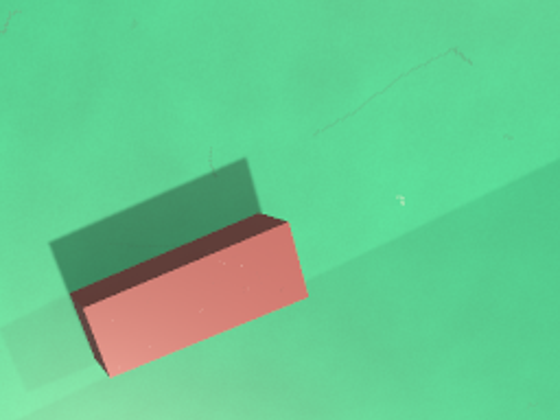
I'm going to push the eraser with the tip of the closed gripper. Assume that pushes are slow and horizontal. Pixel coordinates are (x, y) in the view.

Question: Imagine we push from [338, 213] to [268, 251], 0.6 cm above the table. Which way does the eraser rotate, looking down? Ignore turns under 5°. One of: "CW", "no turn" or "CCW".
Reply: no turn
